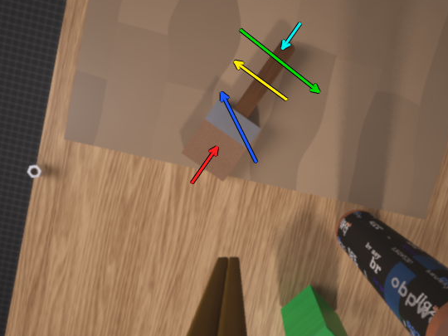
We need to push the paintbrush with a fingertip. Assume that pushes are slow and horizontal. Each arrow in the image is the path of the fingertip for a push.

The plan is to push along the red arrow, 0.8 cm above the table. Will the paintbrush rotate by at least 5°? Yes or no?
No
